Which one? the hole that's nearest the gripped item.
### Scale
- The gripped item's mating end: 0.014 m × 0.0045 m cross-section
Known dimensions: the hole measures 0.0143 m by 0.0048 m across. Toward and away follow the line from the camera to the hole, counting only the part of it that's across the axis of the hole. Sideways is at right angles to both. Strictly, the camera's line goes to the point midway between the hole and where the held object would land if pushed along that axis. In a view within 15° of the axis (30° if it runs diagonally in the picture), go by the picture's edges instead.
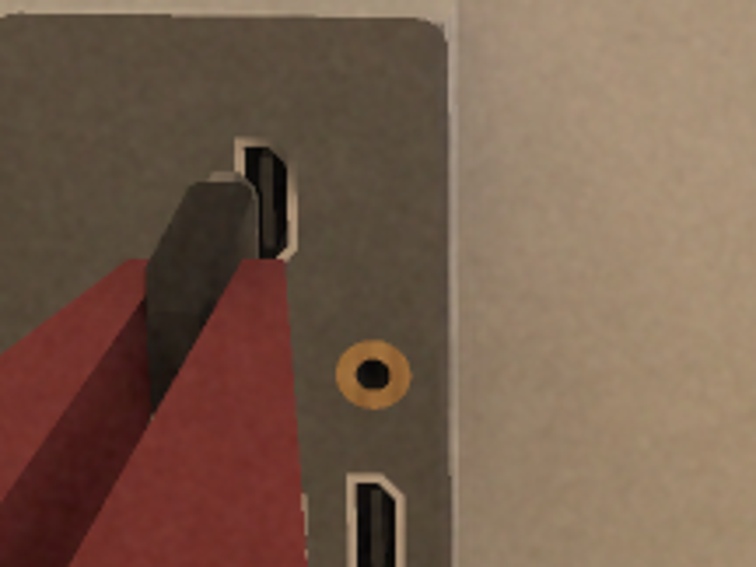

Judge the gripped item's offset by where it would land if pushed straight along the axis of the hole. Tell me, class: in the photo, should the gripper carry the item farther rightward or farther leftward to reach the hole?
It should carry it farther rightward.

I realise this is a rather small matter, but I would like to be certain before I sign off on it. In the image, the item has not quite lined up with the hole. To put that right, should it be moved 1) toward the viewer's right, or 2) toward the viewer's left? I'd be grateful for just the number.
1

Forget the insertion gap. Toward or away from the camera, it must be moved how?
Away from the camera

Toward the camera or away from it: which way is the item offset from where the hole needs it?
Toward
